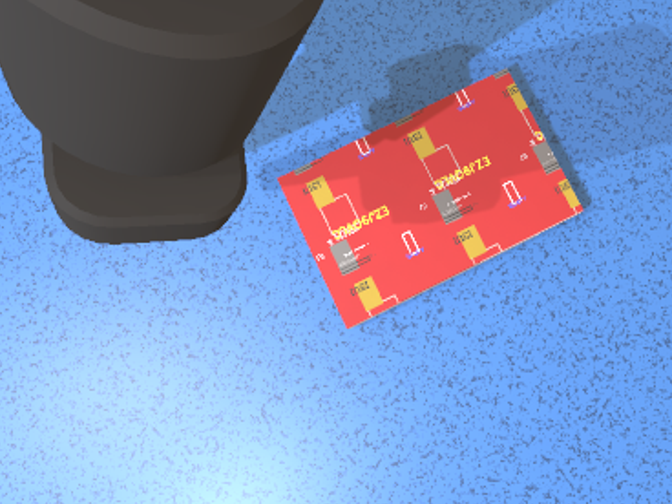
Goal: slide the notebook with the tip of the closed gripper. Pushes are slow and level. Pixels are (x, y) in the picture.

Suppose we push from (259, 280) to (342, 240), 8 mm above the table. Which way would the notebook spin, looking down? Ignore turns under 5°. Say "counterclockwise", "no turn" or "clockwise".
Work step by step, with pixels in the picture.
In the picture, it goes mostly right.
The center of mass is at (430, 196).
The push's line passes through the center of mass.
Pushing right, through the center of mass, slides it with almost no turn.
Answer: no turn
